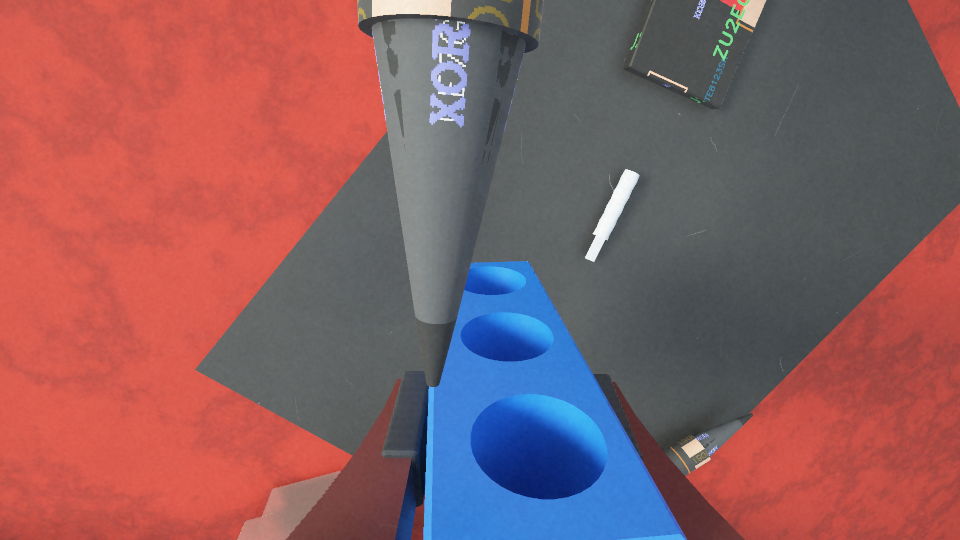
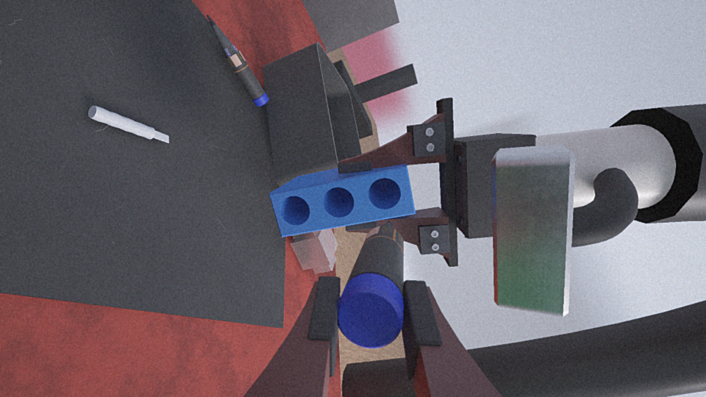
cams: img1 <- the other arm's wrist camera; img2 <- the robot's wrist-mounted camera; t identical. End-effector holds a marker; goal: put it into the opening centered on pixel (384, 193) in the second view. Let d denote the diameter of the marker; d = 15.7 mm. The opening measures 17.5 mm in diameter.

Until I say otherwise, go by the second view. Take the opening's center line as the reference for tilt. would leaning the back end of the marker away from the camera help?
yes

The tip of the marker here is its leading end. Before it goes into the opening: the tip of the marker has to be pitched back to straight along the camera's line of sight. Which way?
Toward the lens

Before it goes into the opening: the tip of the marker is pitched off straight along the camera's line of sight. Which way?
Away from the lens

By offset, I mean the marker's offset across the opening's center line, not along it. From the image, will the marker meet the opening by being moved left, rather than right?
Yes

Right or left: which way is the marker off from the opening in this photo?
It's off to the right.

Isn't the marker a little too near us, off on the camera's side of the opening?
No

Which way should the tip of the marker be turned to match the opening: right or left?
Left

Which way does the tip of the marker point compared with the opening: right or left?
Right

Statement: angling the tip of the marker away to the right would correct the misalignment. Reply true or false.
false
